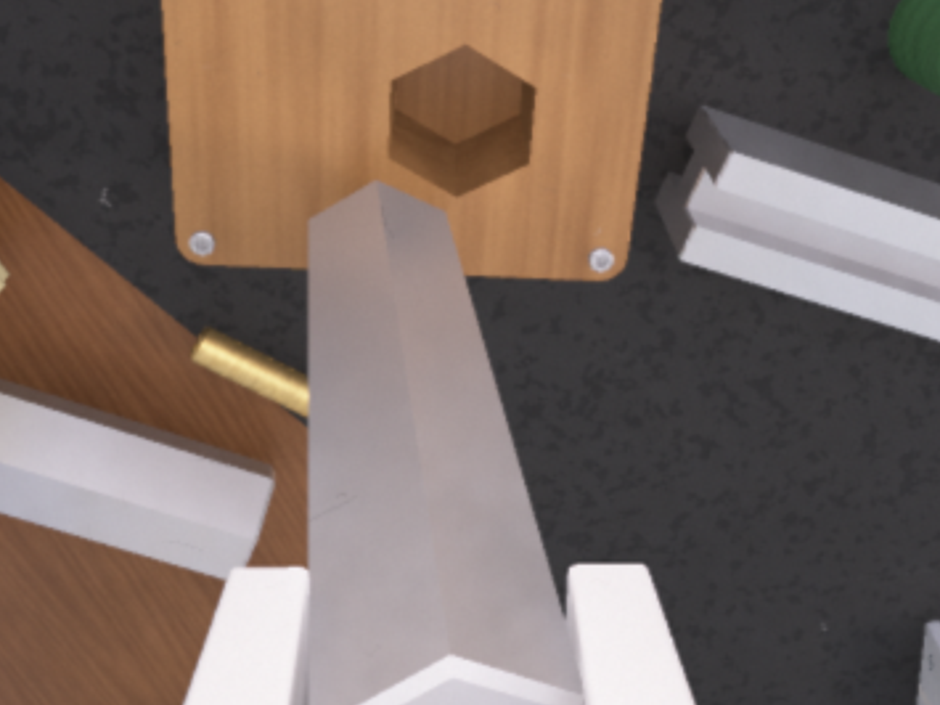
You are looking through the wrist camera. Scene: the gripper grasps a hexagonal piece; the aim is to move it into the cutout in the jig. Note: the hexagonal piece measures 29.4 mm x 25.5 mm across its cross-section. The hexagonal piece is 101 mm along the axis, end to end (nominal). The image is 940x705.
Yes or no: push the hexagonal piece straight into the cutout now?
No. Tilt the hexagonal piece's tail end 8° left, pivoting on its leading end. Turn it 3° clockwise, as seen from its tail end. Shift the hexagonal piece 0.0143 m right and 0.0230 m toward the camera. Then guide it straight in.
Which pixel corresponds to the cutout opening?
(461, 123)
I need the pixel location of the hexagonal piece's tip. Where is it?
(377, 247)
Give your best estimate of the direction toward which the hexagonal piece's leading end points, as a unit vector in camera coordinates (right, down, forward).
[-0.14, -0.35, 0.93]
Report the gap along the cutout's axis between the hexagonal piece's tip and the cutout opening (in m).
0.0083 m
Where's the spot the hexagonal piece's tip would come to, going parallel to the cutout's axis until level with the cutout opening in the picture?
(380, 226)
